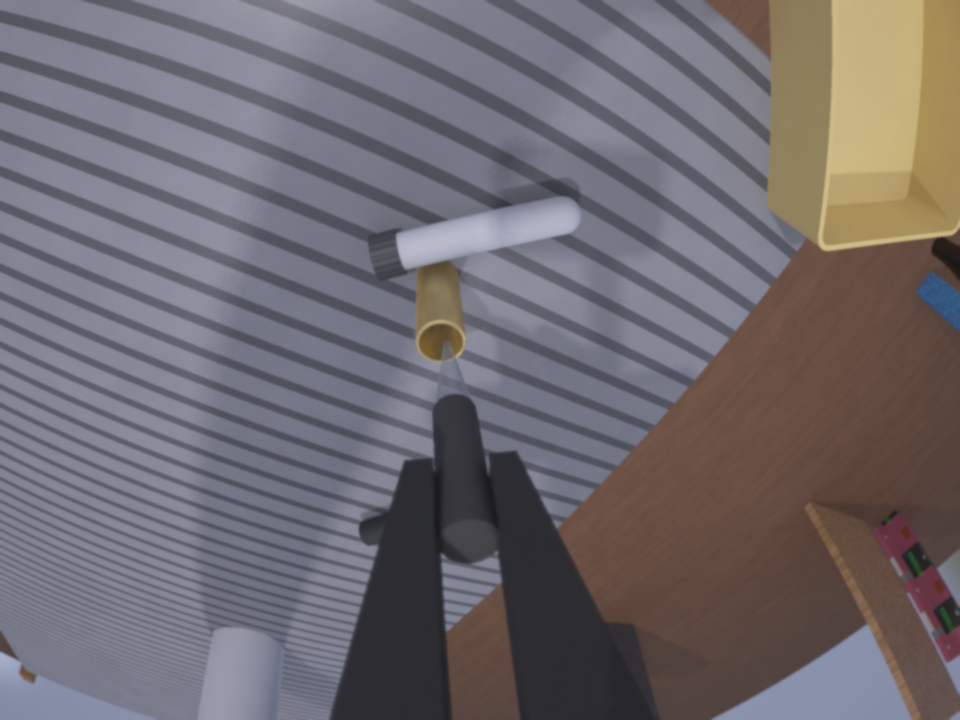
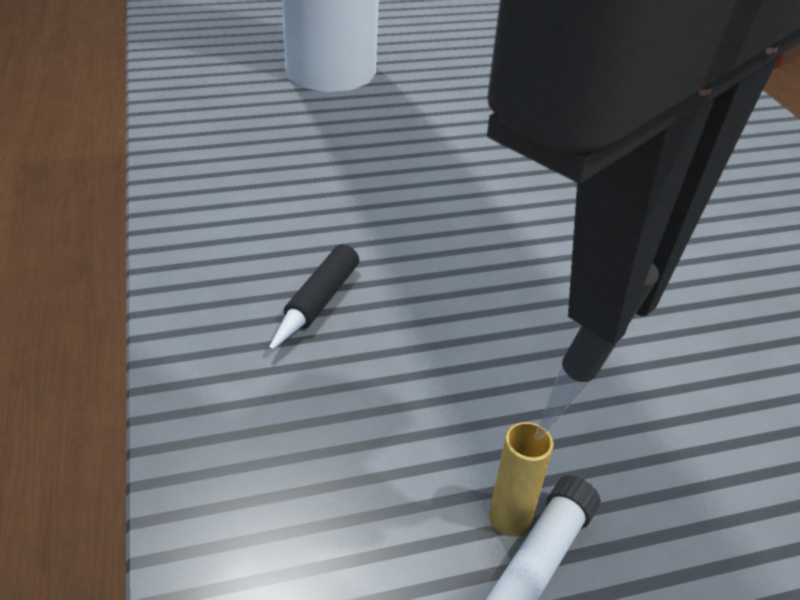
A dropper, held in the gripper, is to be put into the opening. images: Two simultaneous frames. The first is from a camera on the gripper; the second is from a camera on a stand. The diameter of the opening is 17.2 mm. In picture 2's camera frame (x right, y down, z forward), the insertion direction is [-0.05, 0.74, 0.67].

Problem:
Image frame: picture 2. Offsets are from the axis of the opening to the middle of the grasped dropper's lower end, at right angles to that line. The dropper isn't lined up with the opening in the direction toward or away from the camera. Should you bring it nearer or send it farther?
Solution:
Farther
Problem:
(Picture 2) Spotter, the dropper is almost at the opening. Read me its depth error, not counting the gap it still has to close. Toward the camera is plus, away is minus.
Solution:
+4 mm
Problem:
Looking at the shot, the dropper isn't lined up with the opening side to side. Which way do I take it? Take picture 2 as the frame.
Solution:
Left
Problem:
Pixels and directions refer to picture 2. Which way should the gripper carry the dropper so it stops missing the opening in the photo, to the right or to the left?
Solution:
It should carry it to the left.
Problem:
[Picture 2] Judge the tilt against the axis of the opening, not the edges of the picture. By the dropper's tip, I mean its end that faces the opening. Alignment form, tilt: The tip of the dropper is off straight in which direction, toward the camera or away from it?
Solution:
The tip is off straight by 6° away from the camera.
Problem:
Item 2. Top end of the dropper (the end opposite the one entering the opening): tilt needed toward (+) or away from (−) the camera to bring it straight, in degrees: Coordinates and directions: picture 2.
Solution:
-6°
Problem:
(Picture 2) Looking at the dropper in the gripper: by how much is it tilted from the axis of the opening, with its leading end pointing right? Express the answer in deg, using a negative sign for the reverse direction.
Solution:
-9
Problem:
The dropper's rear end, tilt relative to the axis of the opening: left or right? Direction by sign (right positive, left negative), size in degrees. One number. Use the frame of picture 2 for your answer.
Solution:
9
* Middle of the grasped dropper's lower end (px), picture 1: (447, 343)
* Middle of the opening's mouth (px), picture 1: (440, 342)
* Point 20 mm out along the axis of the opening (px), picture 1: (442, 374)
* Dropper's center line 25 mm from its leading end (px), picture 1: (450, 373)
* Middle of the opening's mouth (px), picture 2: (529, 440)
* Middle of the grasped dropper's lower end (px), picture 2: (536, 438)
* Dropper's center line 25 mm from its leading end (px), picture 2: (556, 405)
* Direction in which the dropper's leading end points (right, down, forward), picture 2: [-0.16, 0.63, 0.76]
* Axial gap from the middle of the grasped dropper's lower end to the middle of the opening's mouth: 7 mm
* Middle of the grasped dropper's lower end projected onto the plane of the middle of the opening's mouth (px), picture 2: (533, 449)
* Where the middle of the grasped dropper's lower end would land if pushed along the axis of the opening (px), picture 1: (446, 333)
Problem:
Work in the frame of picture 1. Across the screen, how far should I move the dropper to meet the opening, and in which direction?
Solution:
2 mm to the left
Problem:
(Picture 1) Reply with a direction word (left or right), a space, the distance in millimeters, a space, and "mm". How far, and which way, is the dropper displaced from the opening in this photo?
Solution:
right 2 mm
